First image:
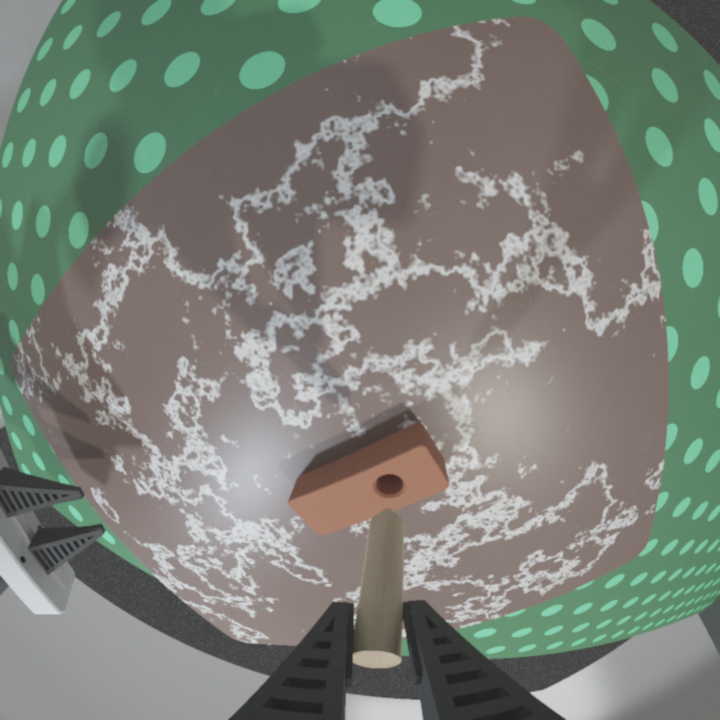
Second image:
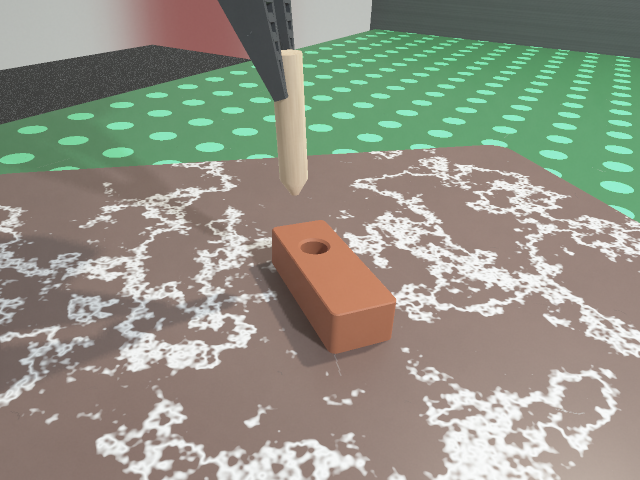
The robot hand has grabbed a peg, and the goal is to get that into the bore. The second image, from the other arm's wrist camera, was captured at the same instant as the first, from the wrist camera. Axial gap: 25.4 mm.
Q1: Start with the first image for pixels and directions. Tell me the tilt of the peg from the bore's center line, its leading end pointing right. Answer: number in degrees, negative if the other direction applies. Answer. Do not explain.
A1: 1
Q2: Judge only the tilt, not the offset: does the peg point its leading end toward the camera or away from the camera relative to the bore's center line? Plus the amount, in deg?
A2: away, 4 degrees
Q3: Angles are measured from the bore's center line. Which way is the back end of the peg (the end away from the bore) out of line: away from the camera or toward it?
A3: Toward it
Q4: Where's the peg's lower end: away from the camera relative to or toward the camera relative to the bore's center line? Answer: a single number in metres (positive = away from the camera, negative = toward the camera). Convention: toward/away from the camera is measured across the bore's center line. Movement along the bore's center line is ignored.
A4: -0.0094
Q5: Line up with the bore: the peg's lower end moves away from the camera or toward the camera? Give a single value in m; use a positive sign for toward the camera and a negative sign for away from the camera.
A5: -0.0094
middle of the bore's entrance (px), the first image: x=389, y=486
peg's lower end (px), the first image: x=387, y=511
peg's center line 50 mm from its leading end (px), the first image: x=378, y=631
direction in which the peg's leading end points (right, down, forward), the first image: [0.11, -0.26, 0.96]
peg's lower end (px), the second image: x=294, y=193
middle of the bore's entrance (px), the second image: x=314, y=245
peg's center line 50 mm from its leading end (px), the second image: x=287, y=76
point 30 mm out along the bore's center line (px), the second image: x=316, y=185
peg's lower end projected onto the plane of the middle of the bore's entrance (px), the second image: x=293, y=244
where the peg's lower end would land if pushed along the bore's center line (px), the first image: x=388, y=469
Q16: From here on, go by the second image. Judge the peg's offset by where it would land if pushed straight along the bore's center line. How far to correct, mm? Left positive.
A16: -9.4 mm
